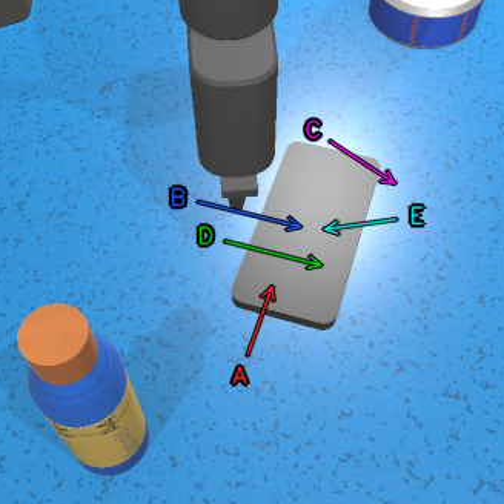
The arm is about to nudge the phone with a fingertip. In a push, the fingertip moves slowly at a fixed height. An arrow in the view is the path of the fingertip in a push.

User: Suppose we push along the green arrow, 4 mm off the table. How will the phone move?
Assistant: It slides, and turns counterclockwise by about 35° (seen from above).
